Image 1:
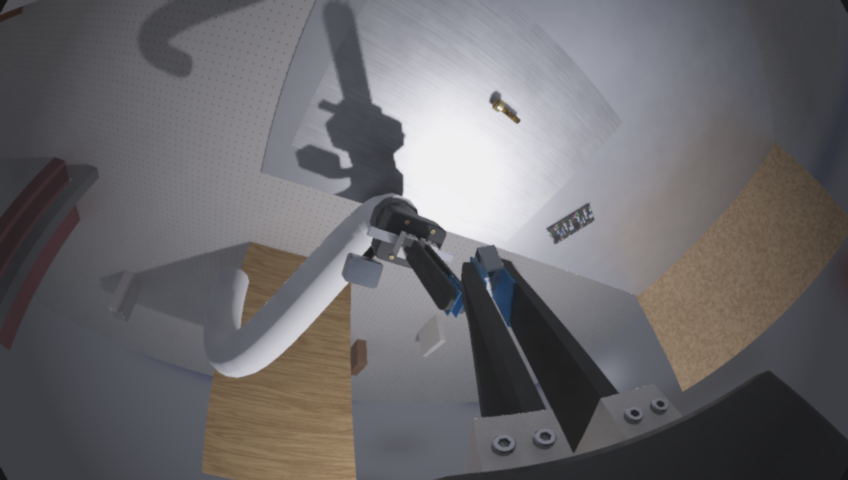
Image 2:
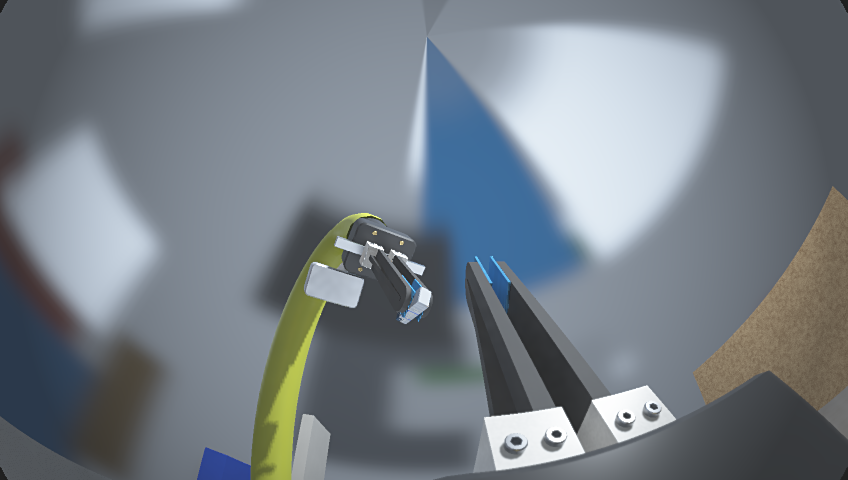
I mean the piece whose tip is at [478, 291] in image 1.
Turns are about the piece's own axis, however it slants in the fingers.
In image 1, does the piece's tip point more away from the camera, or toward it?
Away

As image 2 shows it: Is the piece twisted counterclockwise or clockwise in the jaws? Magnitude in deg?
13° clockwise

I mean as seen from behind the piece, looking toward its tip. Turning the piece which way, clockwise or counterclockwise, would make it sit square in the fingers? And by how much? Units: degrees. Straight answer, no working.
13° clockwise
